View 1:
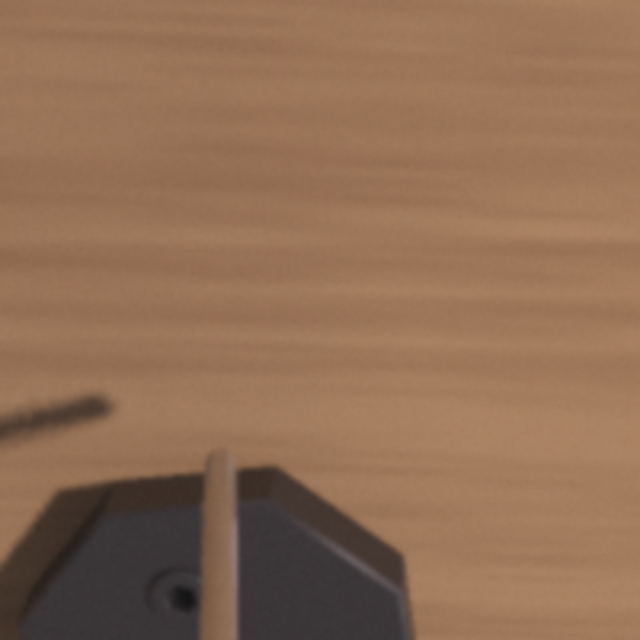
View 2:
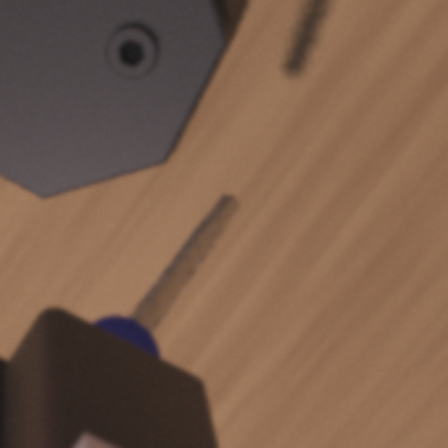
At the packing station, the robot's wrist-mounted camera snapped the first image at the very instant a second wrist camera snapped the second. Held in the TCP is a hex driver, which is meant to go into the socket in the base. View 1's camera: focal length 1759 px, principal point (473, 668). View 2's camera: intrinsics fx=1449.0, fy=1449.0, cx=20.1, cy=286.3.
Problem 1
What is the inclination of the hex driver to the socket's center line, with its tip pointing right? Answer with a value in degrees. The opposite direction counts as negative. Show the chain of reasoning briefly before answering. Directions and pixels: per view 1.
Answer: Tip at (220, 459)
30 mm back along its center line: (218, 580)
If it were straight, that would be at (189, 574)
The difference has a component of 30.0 px right
At about 8.72 px/mm, that's 30.0 / 8.72 = 3.4 mm
Its back end leans asin(3.4 / 30) = 7° that way, so its tip points left
Answer: -7
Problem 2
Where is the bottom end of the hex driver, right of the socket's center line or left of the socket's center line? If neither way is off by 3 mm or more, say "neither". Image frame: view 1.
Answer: neither
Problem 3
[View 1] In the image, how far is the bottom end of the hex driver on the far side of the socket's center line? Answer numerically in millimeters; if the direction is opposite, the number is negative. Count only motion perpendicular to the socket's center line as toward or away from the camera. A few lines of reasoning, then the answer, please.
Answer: View 1: tip at (220, 459), socket at (180, 599)
View 2: tip at (228, 204), socket at (131, 53)
Let g be the gap along the axis, d the offset away from view 1's camera, and s the offset to the right in view 1
s ≈ 0.2 mm
In view 1 it looks -19.0 mm out along the axis: 0.53 g + 0.85 d = -19.0
In view 2 it looks 29.8 mm across the axis (down is positive): -1.0 d + 0.08 s = 29.8
Solving: g = 11.9 mm, d = -29.8 mm
Answer: -29.8
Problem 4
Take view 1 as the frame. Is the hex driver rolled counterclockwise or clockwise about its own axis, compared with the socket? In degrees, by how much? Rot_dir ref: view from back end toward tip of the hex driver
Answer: 17 degrees counterclockwise
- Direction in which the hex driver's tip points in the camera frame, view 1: [-0.11, -0.57, 0.82]
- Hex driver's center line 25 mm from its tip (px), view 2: (191, 254)
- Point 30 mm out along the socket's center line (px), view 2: (92, 80)
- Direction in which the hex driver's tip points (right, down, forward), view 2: [0.35, -0.36, 0.87]
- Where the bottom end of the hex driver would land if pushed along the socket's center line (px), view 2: (238, 187)
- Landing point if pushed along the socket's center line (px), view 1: (231, 420)
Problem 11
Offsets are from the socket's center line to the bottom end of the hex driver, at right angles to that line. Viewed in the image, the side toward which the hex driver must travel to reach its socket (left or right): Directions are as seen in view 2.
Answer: Left
